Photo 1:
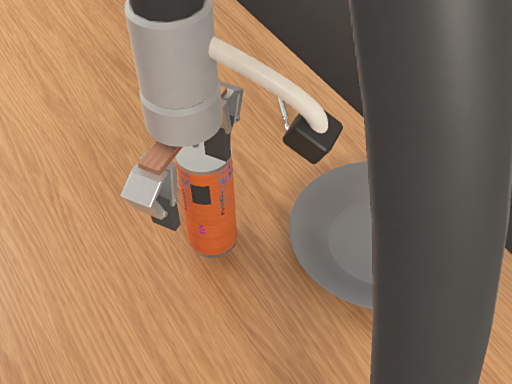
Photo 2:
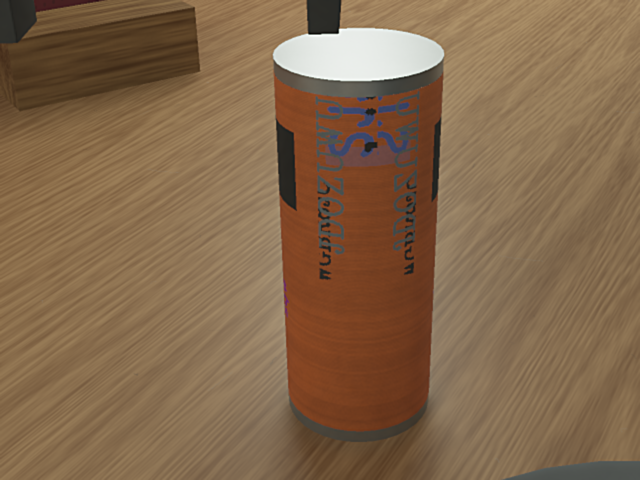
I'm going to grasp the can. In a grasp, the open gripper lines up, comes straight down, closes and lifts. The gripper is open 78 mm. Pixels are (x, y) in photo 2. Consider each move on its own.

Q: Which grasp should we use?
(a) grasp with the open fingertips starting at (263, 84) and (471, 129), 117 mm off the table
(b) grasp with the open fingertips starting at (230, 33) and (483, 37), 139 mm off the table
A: (a)

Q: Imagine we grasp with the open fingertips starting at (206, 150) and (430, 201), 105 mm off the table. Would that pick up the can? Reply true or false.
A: false

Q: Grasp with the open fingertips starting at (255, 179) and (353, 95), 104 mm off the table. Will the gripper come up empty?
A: No.

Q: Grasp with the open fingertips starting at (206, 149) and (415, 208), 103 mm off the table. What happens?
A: It slips out as the fingers close.

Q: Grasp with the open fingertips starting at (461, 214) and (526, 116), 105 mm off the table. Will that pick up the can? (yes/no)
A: no

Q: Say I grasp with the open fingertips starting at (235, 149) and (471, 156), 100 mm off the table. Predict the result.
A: It's held firmly, and lifts cleanly.

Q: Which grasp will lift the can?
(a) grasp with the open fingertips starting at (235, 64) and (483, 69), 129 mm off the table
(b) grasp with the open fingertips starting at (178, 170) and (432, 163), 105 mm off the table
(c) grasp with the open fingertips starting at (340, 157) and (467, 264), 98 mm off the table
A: (a)

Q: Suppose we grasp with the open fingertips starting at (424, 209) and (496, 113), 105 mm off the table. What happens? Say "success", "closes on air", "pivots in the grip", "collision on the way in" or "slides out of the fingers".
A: slides out of the fingers
